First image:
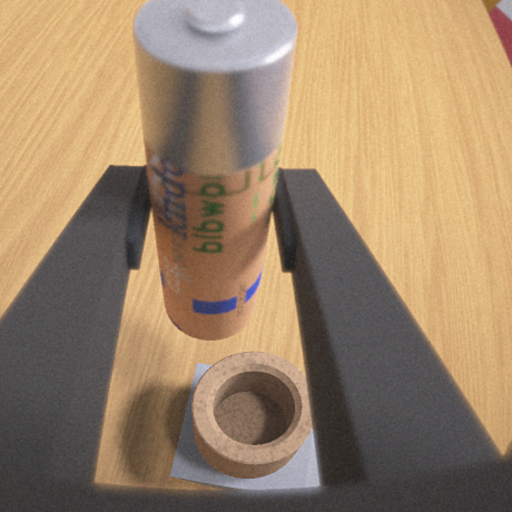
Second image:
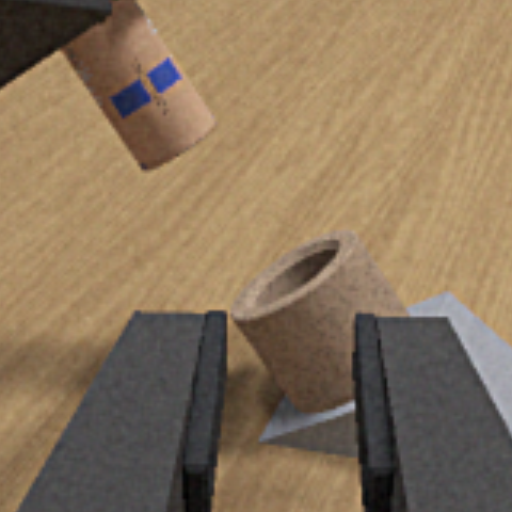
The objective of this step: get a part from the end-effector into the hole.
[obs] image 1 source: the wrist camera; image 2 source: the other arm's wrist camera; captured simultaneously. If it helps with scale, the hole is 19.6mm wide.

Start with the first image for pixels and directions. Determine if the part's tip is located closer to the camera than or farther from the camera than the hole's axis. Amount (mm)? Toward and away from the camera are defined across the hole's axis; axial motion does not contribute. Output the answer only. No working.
11.9 mm farther
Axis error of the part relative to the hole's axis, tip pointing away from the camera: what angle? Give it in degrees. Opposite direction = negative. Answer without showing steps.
0.7
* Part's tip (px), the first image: (210, 300)
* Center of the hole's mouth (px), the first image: (254, 405)
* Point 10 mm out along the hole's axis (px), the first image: (258, 393)
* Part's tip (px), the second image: (180, 147)
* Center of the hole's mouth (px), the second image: (292, 272)
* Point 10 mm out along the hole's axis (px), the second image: (264, 232)
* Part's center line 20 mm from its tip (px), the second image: (126, 67)
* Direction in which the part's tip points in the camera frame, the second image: [0.54, 0.82, 0.19]
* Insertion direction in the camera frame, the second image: [0.54, 0.83, 0.18]
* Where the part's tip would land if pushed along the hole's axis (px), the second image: (261, 267)
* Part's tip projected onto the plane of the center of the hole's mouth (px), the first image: (209, 356)
